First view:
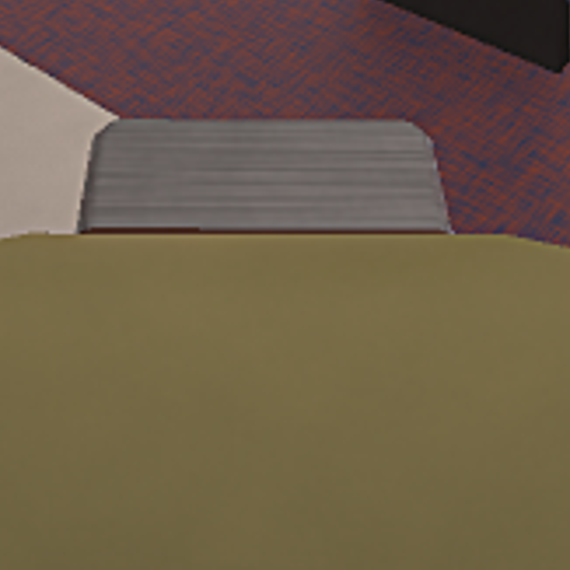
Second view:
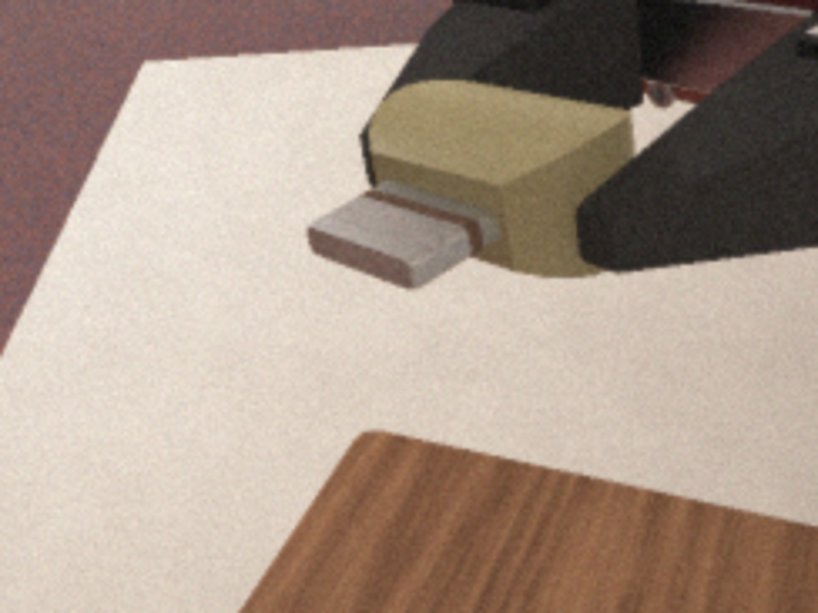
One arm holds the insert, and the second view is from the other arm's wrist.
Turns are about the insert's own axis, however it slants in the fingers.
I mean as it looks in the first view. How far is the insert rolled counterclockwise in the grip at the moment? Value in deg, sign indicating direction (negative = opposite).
-1
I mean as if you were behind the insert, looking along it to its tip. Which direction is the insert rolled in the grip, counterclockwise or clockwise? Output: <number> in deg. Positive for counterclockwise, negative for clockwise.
-1
